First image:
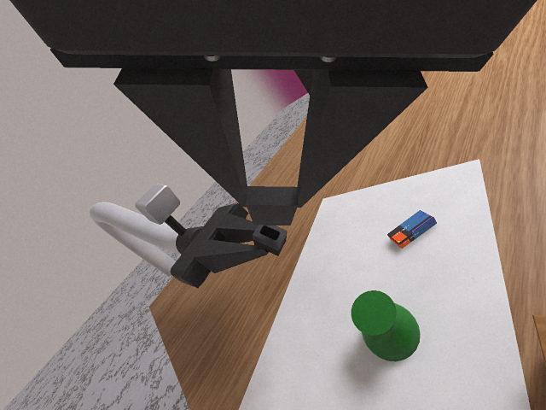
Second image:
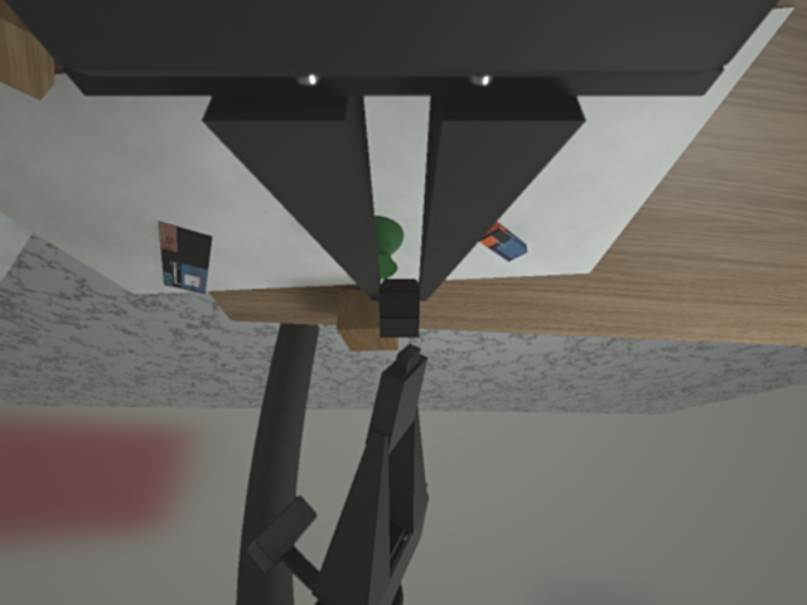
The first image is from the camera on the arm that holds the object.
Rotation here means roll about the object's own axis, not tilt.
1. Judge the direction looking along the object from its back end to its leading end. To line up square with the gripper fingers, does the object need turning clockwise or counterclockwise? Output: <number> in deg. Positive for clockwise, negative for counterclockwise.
0
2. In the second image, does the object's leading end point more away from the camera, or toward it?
Toward
